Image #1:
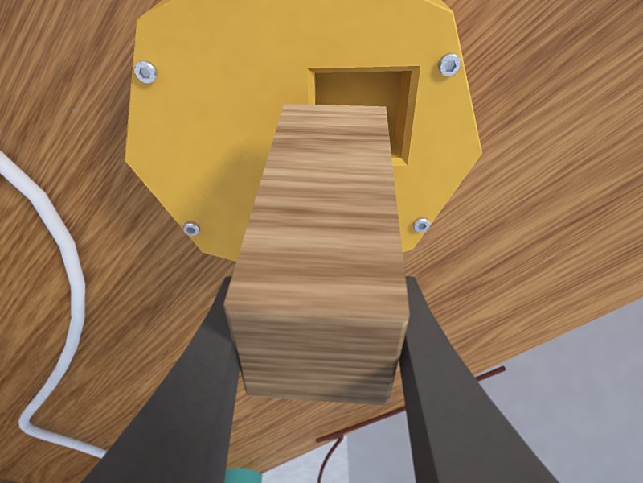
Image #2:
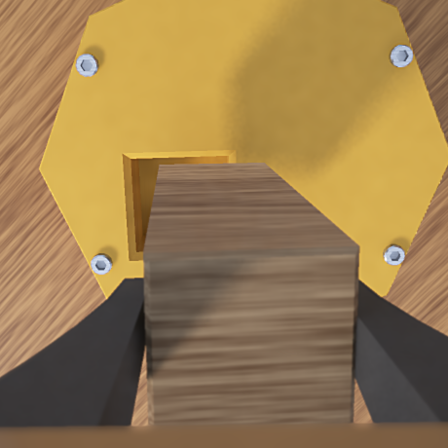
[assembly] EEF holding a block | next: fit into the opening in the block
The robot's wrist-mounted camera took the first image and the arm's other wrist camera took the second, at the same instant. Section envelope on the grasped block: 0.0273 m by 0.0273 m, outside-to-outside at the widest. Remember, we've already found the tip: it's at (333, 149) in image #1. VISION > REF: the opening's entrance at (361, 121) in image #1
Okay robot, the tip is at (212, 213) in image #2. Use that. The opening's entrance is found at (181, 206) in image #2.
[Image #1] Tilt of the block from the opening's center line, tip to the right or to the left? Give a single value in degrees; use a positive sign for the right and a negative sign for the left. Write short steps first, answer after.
Tip at (333, 149)
50 mm back along its center line: (323, 275)
If it were straight, that would be at (339, 270)
The difference has a component of 17.4 px to the left
At about 4.95 px/mm, that's 17.4 / 4.95 = 3.5 mm
Its rear end leans asin(3.5 / 50) = 4° that way, so its tip points to the right
Answer: 4

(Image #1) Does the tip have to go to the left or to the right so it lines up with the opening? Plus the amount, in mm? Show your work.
Tip at (333, 149), opening at (361, 121)
Gap along the axis ≈ 14.4 mm
Pushed straight in, it lands at (332, 126)
Its miss has a component of 29.2 px to the left
Scale that way ≈ 3.18 px/mm
Offset = 29.2 / 3.18 = 9.2 mm
Answer: Right, 9.2 mm

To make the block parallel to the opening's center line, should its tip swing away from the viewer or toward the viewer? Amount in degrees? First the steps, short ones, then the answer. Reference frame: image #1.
If it were straight, the block would be seen about 28° from end-on
It's seen about 30° from end-on
Its rear end leans 30 - 28 = 2° away from the viewer, so its tip points toward the viewer
Answer: Away, 2 deg
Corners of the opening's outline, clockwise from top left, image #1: (314, 75), (412, 73), (402, 160), (316, 162)
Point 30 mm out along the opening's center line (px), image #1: (369, 171)
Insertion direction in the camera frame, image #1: [0.00, -0.66, 0.75]
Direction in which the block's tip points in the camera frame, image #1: [0.07, -0.68, 0.73]
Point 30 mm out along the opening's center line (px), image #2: (174, 241)
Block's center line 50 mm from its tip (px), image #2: (234, 290)
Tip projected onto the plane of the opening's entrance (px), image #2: (211, 199)
